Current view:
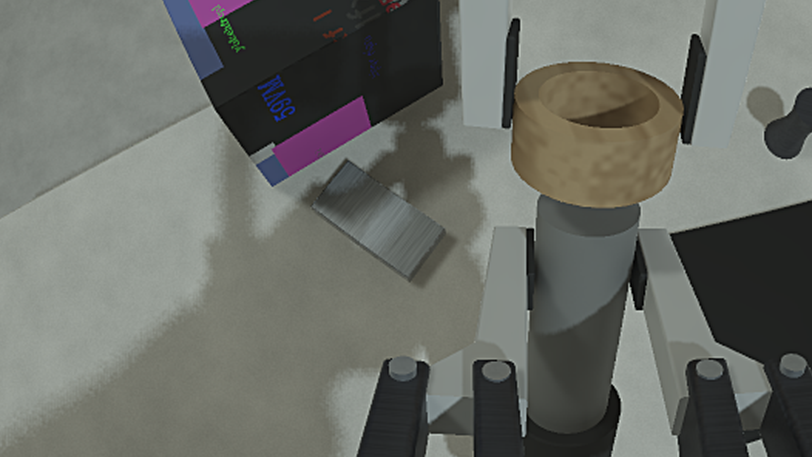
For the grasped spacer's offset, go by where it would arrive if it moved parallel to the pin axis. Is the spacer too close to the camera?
Yes.
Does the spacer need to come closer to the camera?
No.
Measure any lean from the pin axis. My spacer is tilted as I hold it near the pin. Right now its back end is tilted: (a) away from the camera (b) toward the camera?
b
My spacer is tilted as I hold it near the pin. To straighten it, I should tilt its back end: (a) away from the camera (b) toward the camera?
a
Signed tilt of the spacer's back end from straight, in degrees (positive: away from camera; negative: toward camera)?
-3°
